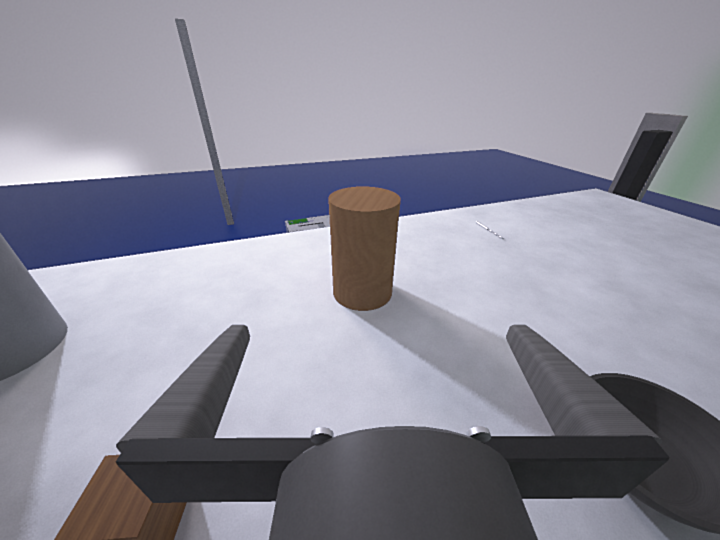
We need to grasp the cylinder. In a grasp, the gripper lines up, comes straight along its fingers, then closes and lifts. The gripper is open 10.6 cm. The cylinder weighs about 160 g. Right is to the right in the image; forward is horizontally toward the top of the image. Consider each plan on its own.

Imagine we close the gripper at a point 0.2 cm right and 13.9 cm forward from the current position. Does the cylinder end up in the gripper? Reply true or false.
true

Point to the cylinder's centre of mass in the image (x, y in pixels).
(363, 249)

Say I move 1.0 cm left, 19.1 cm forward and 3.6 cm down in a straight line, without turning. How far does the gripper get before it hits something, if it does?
About 16.9 cm
